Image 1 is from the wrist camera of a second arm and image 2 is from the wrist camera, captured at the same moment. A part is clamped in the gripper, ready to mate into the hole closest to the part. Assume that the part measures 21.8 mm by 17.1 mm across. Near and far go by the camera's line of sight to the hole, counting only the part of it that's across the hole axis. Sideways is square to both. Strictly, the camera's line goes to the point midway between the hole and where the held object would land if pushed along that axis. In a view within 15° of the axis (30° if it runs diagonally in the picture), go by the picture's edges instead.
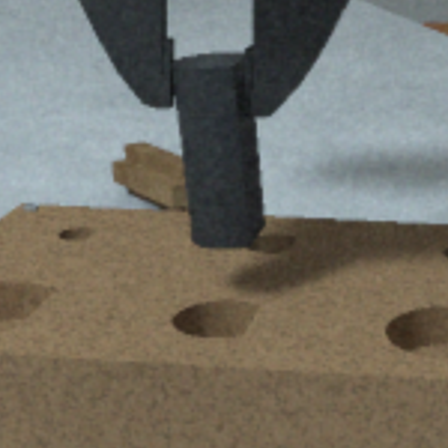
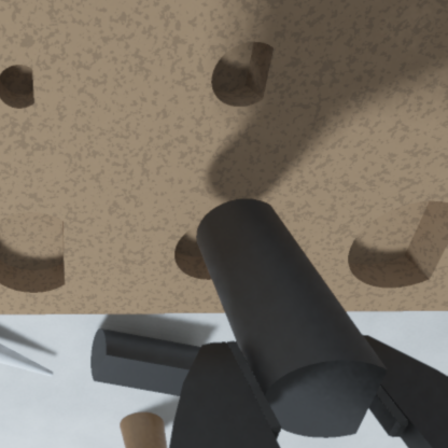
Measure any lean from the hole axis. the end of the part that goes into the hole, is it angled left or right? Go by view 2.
right
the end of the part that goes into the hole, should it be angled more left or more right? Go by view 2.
left
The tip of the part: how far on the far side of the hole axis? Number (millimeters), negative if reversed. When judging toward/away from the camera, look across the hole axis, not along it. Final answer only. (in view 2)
-17.7
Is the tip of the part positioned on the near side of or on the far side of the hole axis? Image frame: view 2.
Near side
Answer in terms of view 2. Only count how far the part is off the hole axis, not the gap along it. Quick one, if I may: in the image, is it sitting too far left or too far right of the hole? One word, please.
right
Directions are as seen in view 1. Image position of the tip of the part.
(234, 236)
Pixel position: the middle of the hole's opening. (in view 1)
(222, 318)
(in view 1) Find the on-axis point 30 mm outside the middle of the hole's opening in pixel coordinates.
(217, 202)
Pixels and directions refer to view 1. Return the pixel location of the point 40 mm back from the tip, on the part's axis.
(219, 82)
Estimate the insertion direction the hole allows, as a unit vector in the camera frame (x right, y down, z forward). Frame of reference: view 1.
[-0.02, 0.93, 0.36]
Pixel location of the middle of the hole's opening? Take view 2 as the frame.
(214, 251)
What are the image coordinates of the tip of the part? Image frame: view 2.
(239, 232)
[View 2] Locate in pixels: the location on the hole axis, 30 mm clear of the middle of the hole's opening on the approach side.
(255, 331)
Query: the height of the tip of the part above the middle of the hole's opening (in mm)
14.9 mm
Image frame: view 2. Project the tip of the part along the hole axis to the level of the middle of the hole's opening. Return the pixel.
(218, 200)
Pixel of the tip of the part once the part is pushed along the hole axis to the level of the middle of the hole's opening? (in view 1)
(236, 290)
